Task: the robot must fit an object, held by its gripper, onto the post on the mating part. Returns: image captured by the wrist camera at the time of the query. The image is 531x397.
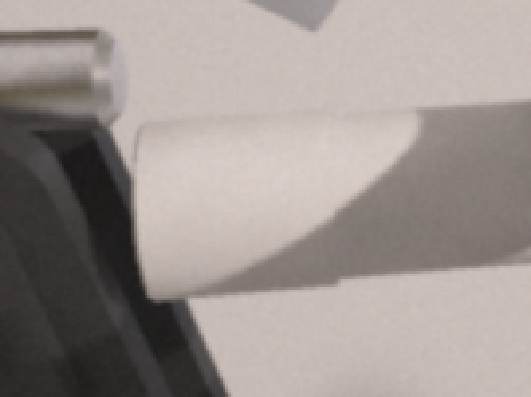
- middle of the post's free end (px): (119,78)
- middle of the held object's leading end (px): (149,210)
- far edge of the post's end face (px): (127,80)
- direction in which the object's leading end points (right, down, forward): [-0.99, 0.07, -0.09]
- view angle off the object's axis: 80.5 deg
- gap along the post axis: 0.6 mm
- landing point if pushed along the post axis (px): (142,210)
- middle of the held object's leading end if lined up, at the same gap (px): (126,78)
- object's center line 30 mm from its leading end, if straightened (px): (495,197)

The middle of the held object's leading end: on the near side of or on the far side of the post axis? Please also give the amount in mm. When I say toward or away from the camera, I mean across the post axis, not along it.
far side, 7.4 mm

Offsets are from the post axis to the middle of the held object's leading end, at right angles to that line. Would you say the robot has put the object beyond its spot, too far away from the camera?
Yes

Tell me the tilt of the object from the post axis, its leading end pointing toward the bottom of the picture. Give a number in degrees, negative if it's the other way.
2.1

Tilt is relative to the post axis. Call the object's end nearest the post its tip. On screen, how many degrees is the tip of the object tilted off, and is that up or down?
2.1°, down

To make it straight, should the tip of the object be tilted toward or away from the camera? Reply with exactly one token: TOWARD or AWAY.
AWAY

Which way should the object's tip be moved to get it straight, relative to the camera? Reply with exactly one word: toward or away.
away
